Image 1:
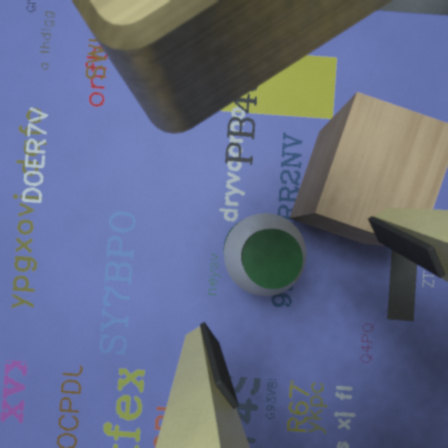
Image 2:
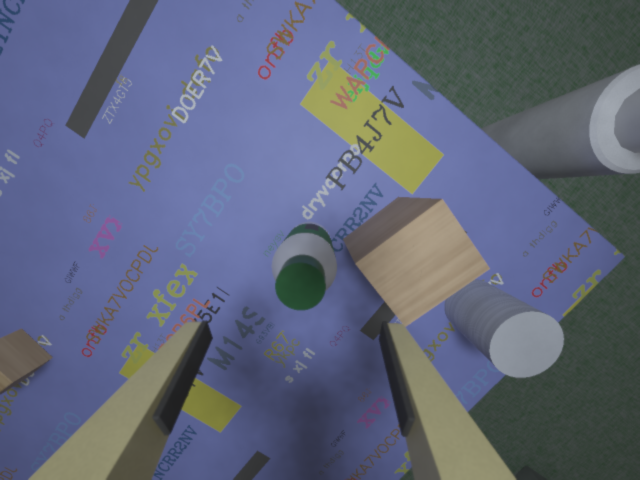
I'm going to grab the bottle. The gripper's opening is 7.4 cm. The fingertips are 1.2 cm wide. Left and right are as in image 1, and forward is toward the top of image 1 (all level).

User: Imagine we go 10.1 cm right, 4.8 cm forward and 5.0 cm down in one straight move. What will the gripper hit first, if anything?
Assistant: Nothing
